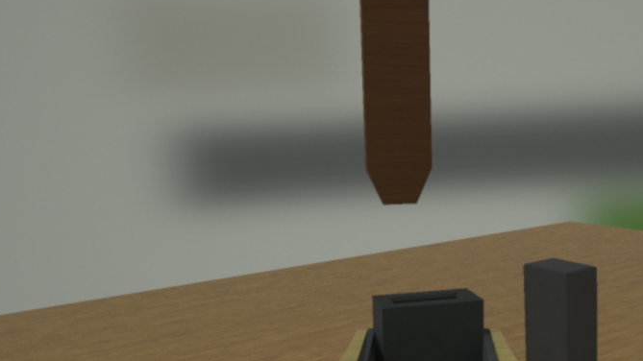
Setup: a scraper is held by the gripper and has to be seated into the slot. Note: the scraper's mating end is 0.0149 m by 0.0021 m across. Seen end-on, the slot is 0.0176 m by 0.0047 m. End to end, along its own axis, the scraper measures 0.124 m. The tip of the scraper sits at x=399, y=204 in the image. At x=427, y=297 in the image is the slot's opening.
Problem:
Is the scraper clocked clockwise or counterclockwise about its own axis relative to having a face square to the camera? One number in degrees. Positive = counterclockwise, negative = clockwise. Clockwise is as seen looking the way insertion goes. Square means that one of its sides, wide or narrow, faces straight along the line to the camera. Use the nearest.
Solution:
14

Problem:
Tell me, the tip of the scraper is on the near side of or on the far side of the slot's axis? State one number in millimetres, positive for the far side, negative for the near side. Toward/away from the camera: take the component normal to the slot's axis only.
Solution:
-17.1

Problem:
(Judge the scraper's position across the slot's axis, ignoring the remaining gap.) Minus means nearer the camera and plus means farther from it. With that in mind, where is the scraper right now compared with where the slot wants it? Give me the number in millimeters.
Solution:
-17.1 mm

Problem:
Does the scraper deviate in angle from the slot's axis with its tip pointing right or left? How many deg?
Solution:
0°

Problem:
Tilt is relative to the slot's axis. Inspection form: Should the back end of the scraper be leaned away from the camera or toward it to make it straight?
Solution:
The back end should be leaned 2° toward the camera.

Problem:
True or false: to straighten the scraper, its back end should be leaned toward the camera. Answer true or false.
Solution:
true

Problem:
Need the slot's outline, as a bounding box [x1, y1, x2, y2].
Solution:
[392, 293, 461, 302]

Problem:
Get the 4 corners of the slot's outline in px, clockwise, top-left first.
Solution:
x=392, y=298, x=456, y=293, x=461, y=297, x=396, y=302

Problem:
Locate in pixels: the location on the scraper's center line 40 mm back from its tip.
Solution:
x=395, y=20

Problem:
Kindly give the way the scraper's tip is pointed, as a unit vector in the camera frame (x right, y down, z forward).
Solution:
[0.02, 0.99, 0.13]

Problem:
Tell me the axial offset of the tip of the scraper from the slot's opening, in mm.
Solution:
26.3 mm

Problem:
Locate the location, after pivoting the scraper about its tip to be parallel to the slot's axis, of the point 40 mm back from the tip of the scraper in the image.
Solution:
x=396, y=19

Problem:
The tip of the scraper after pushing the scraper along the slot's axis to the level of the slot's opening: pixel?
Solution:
x=402, y=316
